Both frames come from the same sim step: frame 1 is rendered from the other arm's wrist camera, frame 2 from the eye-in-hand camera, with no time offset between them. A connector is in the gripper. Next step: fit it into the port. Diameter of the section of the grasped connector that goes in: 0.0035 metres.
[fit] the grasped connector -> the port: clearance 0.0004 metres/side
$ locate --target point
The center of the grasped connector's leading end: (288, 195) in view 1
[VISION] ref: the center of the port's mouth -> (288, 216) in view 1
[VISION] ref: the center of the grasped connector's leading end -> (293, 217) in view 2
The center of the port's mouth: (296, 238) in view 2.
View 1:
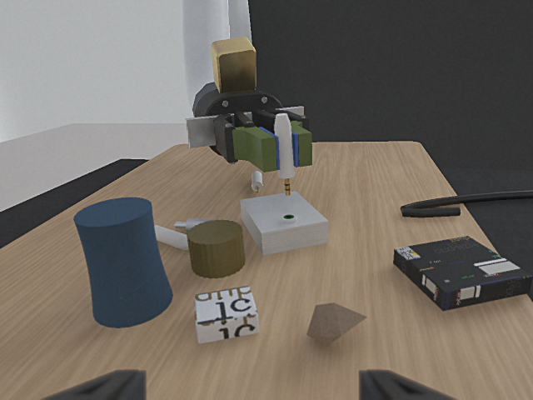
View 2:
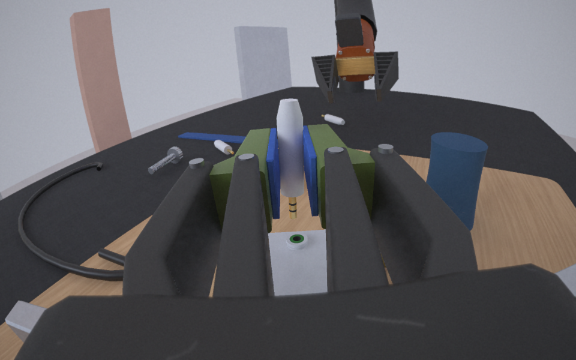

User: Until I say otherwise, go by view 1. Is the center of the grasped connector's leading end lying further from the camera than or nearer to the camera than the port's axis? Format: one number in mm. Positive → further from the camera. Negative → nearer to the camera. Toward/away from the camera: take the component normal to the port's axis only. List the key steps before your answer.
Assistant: View 1: leading end at (288, 195), port at (288, 216)
View 2: leading end at (293, 217), port at (296, 238)
Let g be the gap along the axis, d the offset away from view 1's camera, and s the offset to the right in view 1
s ≈ 0.1 mm
In view 1 it looks 14.5 mm out along the axis: 0.91 g + 0.41 d = 14.5
In view 2 it looks 9.8 mm out along the axis: 0.79 g - 0.58 d + 0.21 s = 9.8
Solving: g = 14.6 mm, d = 3.0 mm
=> +3.0
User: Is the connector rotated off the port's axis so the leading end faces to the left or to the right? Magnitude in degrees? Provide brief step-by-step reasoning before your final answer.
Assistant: Leading end at (288, 195)
50 mm back along its center line: (282, 121)
If it were straight, that would be at (285, 121)
The difference has a component of 3.0 px to the left
At about 1.6 px/mm, that's 3.0 / 1.6 = 1.9 mm
Its top leans asin(1.9 / 50) = 2° that way, so its leading end points to the right
=> 2 deg right
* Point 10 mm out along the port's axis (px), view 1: (288, 203)
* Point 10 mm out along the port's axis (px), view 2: (295, 222)
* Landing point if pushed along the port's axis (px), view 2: (295, 242)
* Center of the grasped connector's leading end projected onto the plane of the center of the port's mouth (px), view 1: (288, 215)
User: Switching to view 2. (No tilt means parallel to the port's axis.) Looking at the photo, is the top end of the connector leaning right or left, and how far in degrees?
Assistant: Right, 2°
